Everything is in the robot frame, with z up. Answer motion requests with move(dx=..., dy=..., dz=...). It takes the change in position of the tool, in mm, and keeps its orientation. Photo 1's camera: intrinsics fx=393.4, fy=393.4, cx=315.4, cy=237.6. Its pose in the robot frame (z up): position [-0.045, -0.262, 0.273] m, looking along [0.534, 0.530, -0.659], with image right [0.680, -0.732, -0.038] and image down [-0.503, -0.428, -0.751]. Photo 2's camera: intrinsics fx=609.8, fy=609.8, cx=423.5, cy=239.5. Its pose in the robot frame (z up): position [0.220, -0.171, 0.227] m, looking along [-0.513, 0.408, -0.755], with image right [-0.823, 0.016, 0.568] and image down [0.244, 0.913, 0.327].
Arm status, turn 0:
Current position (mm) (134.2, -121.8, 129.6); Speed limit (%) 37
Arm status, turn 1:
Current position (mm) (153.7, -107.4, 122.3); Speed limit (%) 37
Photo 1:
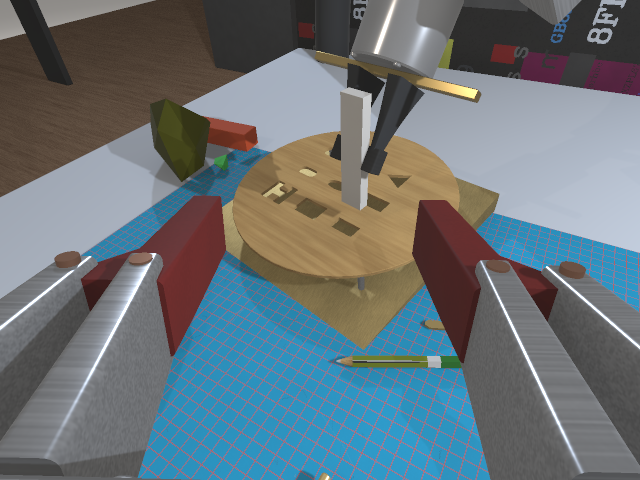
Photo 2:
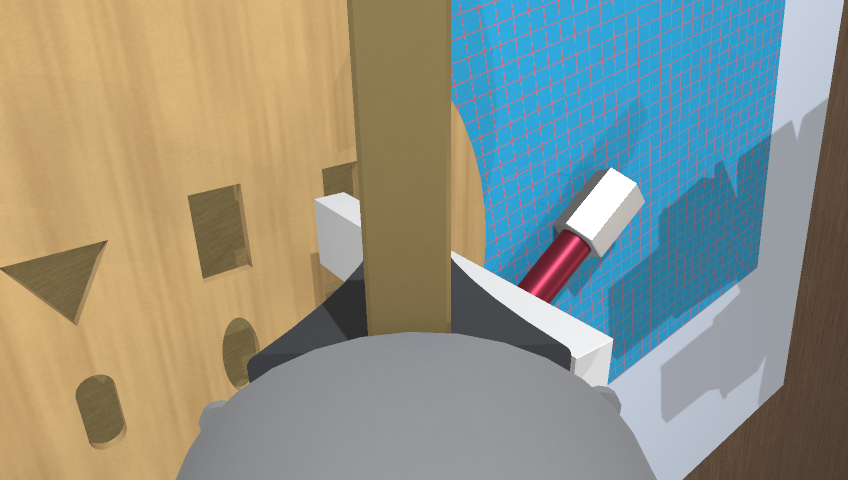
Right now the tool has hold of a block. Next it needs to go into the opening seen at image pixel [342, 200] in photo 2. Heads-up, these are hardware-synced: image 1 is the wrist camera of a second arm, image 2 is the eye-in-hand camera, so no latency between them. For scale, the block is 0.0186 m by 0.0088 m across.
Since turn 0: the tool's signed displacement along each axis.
(19.5, 14.4, -7.3)
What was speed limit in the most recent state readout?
37%
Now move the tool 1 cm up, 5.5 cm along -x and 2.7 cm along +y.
move(dx=-55.0, dy=27.0, dz=10.0)
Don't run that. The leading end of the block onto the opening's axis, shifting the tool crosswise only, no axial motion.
move(dx=-13.5, dy=-0.4, dz=-1.3)
